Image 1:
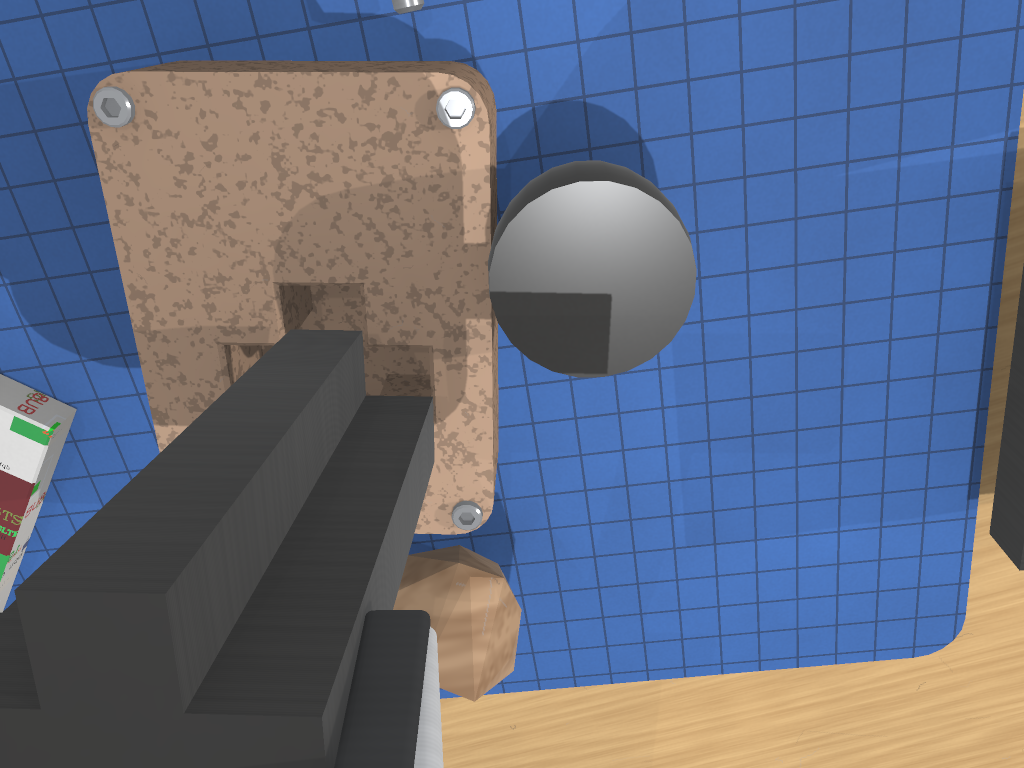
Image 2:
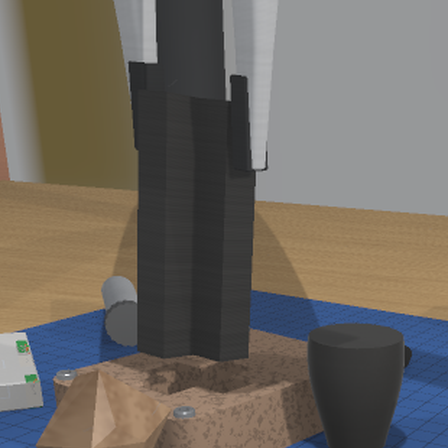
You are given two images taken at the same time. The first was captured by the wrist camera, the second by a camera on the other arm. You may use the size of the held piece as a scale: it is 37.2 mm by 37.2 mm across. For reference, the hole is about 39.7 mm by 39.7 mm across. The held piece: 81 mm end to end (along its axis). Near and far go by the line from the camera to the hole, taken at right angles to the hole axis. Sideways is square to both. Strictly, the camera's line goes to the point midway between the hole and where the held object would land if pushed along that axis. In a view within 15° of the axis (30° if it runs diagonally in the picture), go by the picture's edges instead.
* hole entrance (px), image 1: x=328, y=384
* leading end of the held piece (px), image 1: x=333, y=427
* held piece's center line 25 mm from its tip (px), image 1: x=295, y=488
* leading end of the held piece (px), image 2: x=195, y=349
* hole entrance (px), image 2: x=198, y=375
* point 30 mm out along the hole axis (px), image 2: x=192, y=291
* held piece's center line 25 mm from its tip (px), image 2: x=196, y=276
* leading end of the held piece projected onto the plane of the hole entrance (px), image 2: x=197, y=379
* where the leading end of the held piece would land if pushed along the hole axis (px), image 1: x=346, y=400
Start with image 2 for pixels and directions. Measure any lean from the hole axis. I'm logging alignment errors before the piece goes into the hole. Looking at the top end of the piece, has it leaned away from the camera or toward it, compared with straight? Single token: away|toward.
away
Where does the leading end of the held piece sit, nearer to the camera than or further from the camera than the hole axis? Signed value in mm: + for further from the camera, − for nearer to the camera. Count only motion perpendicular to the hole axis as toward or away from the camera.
-4.6
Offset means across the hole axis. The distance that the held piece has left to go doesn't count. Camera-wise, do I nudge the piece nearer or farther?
farther
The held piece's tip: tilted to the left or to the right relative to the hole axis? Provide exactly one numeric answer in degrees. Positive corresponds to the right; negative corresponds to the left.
-5
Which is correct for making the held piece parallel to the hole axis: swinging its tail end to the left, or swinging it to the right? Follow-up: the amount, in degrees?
5 deg left
